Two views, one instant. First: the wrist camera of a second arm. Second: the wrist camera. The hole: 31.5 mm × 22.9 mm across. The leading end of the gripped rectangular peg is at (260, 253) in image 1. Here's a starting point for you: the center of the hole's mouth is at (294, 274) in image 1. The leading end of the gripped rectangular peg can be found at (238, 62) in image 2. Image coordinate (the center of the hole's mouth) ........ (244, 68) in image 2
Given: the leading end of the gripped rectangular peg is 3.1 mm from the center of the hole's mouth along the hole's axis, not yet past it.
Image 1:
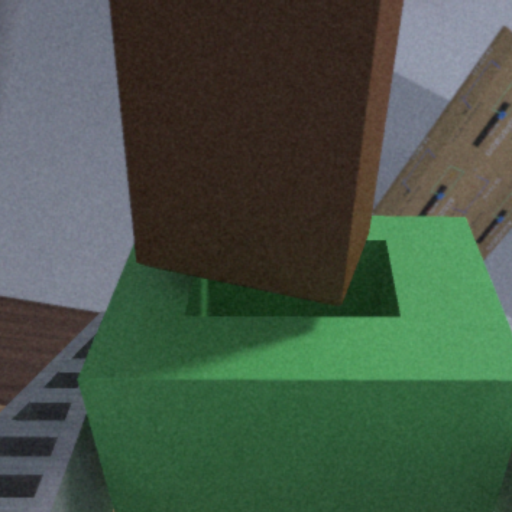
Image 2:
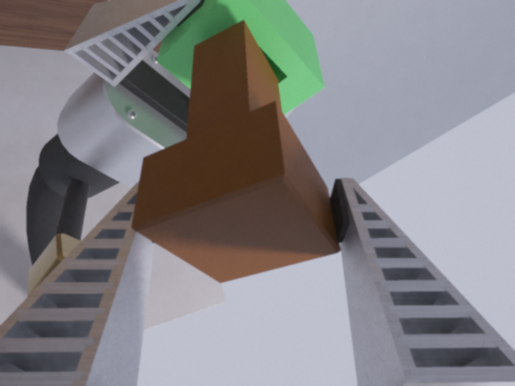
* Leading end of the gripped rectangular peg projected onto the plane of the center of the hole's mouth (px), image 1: (260, 269)
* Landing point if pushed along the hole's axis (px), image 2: (238, 58)
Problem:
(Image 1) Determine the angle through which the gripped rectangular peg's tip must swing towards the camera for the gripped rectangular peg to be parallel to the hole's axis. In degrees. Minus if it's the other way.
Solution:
1
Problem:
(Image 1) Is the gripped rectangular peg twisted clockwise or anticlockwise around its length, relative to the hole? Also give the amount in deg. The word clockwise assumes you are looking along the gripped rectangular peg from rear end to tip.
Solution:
Clockwise, 14°
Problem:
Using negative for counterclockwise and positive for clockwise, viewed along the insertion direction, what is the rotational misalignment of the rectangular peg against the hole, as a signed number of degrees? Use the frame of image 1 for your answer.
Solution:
+14°
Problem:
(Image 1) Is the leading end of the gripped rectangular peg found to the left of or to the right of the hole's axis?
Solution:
Left
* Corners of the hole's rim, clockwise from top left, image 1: (203, 238), (386, 240), (400, 317), (184, 315)
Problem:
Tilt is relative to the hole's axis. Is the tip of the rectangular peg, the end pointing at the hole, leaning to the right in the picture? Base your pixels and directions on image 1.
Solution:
No
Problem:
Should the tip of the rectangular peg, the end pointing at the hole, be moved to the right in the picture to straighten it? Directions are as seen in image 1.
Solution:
Yes
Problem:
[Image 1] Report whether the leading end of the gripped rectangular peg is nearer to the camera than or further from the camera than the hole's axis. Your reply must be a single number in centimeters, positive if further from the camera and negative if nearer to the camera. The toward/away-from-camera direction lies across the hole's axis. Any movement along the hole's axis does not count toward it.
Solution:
0.16
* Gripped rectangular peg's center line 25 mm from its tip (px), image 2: (239, 101)
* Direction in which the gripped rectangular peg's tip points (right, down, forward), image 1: [-0.09, 0.78, 0.62]
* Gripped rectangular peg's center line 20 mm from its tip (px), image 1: (264, 129)
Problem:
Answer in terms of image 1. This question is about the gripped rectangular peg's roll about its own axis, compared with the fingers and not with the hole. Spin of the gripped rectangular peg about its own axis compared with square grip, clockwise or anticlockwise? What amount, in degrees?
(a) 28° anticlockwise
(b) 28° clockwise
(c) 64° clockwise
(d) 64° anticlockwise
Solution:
a
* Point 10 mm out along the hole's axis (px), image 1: (294, 218)
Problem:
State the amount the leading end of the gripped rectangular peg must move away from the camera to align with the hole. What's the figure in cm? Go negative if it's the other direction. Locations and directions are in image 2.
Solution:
0.48
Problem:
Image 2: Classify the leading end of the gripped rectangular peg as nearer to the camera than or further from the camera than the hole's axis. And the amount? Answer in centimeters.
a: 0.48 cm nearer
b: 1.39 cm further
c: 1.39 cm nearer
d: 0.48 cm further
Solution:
a
